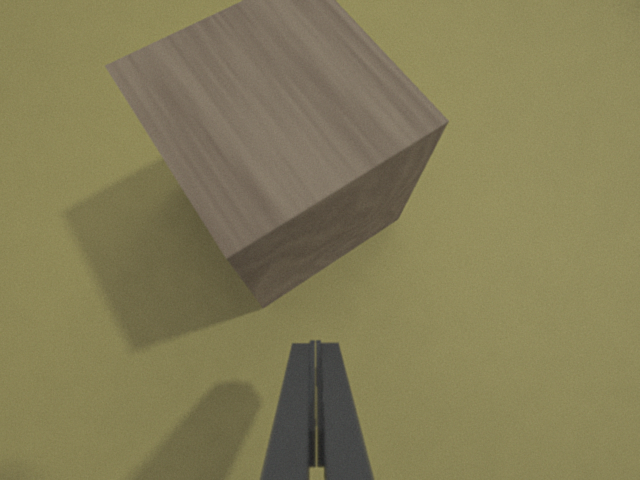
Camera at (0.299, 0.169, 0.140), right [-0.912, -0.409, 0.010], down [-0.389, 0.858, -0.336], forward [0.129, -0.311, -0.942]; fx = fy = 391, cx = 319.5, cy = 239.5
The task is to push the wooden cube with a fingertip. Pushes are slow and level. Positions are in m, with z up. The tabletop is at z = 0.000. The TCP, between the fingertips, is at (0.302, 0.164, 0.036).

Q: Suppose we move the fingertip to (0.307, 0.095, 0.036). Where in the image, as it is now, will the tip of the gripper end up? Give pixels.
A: (391, 139)

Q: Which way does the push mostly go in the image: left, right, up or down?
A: up

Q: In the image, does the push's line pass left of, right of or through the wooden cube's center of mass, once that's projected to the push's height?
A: Right of it

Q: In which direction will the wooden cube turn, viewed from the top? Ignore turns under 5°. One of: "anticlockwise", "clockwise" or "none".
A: anticlockwise

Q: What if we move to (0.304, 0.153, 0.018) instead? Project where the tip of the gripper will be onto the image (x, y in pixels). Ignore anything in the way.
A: (322, 322)

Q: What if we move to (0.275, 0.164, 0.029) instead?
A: (406, 399)

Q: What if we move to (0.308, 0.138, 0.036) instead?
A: (333, 259)
